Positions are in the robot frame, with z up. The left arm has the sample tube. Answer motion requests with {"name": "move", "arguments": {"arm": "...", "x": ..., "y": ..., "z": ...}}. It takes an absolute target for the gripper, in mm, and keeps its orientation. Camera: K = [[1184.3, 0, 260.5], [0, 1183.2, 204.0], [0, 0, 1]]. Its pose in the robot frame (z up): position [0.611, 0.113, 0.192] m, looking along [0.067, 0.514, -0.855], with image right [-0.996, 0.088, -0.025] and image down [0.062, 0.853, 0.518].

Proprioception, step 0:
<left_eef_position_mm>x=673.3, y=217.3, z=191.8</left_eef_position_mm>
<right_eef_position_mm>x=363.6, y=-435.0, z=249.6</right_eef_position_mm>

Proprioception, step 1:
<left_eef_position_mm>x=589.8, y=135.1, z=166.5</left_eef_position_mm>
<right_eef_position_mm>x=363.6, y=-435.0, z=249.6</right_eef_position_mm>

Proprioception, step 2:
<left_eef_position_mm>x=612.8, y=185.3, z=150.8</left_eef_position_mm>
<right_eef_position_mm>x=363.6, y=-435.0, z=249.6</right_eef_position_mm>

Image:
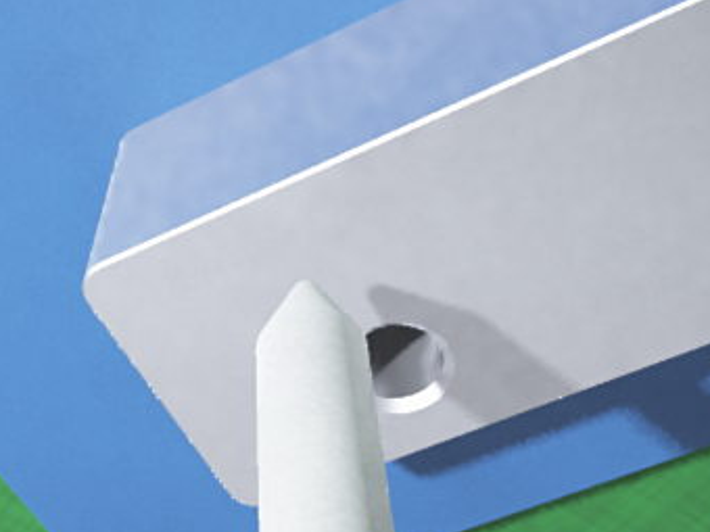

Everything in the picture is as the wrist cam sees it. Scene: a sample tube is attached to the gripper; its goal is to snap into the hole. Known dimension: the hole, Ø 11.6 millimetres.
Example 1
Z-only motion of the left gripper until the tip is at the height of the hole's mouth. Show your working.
Now at x=612.8, y=185.3, z=150.8
Move by x=0.0, y=0.0, z=-10.3
x: 612.8 + 0.0 = 612.8
y: 185.3 + 0.0 = 185.3
z: 150.8 - 10.3 = 140.5
=> {"name": "move", "arguments": {"arm": "left", "x": 612.8, "y": 185.3, "z": 140.5}}

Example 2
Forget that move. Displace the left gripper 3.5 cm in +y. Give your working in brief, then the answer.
Now at x=612.8, y=185.3, z=150.8
Move by x=0.0, y=35.0, z=0.0
x: 612.8 + 0.0 = 612.8
y: 185.3 + 35.0 = 220.3
z: 150.8 + 0.0 = 150.8
=> {"name": "move", "arguments": {"arm": "left", "x": 612.8, "y": 220.3, "z": 150.8}}
